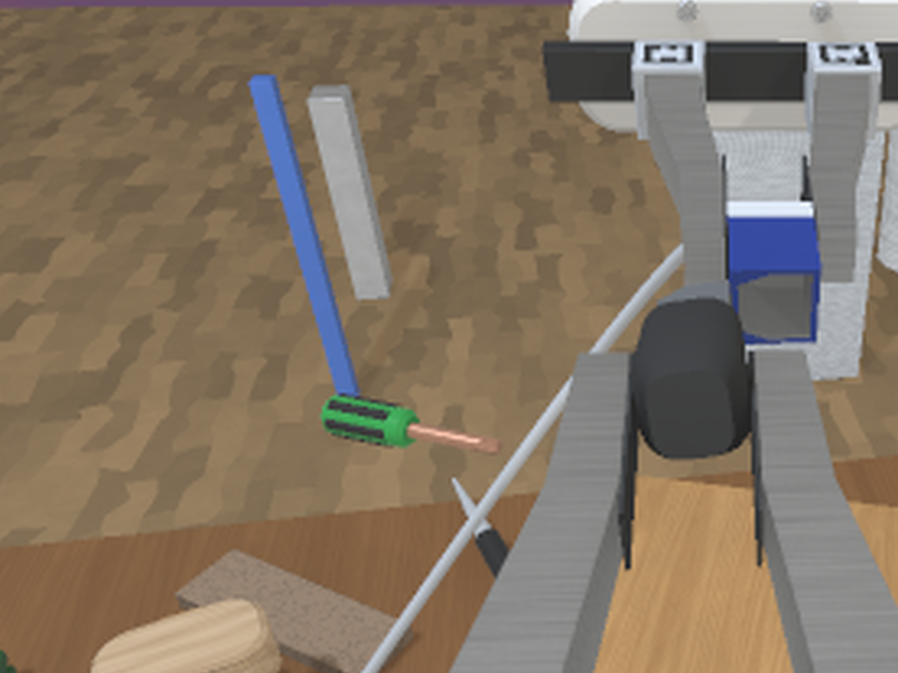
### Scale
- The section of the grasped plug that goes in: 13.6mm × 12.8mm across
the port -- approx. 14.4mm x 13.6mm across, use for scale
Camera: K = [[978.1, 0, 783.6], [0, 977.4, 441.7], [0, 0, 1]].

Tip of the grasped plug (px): (698, 321)
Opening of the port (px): (774, 308)
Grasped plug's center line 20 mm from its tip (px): (695, 360)
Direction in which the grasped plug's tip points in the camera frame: [-0.05, -0.42, 0.91]
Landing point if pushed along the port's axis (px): (698, 295)

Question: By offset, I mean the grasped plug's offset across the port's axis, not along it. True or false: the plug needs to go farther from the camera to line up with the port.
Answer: True

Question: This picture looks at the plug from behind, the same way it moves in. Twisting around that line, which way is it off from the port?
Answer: Counterclockwise.

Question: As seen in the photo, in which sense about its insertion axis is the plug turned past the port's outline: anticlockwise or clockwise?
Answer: anticlockwise

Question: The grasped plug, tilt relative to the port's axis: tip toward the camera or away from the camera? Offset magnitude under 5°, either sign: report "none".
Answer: Away

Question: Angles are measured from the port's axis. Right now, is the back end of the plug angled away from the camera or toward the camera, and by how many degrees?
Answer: Toward the camera, 19 degrees

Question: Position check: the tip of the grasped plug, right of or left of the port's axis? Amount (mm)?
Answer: Left, 14 mm

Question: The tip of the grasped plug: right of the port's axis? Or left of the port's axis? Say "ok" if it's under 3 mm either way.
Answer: Left
